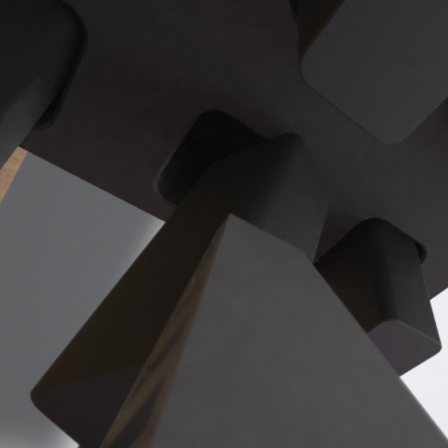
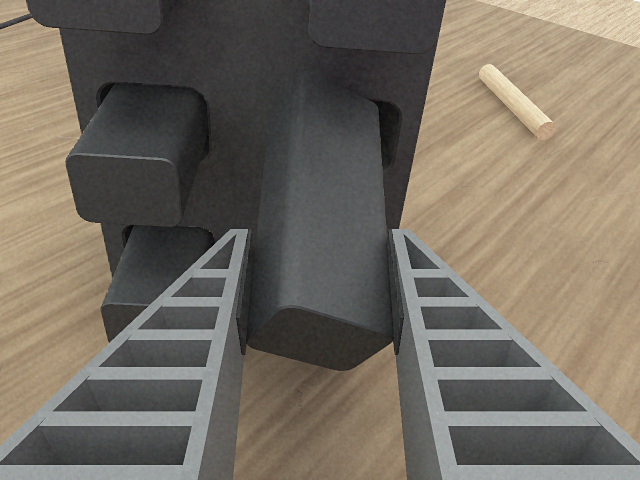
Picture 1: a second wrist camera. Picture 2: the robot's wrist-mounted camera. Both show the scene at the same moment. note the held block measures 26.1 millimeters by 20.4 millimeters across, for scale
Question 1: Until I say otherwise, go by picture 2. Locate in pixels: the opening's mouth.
(345, 138)

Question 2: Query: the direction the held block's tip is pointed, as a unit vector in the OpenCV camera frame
[0.02, -0.80, 0.60]

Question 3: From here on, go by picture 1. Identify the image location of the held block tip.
(269, 185)

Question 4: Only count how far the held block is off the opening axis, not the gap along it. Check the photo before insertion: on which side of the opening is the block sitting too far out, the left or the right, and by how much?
The right, 11.6 mm

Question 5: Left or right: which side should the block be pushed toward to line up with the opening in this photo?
left

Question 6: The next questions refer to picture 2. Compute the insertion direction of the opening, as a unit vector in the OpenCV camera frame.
[0.00, -0.63, 0.77]

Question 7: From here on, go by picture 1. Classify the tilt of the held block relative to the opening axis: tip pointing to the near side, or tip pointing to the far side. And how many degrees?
Far side, 6°

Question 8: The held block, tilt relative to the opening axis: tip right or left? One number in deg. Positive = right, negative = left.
12

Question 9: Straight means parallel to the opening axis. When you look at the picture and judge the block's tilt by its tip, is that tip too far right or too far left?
The tip is too far right.

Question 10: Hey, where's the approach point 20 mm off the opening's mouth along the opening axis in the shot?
(211, 230)

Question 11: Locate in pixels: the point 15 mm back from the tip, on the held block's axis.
(253, 216)

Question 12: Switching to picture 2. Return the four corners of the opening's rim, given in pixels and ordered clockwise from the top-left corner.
(296, 96), (402, 103), (389, 176), (292, 170)

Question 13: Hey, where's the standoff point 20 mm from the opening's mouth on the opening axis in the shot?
(348, 175)

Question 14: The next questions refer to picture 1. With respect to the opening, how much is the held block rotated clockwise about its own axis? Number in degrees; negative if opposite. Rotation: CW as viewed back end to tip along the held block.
26

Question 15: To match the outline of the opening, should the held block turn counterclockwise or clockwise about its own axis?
Counterclockwise

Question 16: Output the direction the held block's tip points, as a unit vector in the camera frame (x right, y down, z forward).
[0.15, -0.62, 0.77]

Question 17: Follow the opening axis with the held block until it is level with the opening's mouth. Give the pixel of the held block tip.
(269, 178)

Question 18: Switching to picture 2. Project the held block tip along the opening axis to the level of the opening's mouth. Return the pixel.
(323, 107)

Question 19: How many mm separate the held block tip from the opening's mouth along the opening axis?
3.3 mm

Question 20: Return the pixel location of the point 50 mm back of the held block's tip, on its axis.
(320, 260)

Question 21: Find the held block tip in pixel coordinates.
(323, 112)

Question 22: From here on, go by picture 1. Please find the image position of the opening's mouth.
(221, 177)

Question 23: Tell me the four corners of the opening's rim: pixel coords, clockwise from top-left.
(208, 102), (297, 162), (231, 237), (148, 193)

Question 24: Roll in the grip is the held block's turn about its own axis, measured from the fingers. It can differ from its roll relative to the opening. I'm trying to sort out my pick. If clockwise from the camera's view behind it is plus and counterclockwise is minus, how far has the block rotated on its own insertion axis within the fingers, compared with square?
30°

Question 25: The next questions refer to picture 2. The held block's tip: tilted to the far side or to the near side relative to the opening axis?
Near side

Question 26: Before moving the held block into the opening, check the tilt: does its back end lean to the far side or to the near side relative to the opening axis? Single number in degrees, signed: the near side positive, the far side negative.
-14
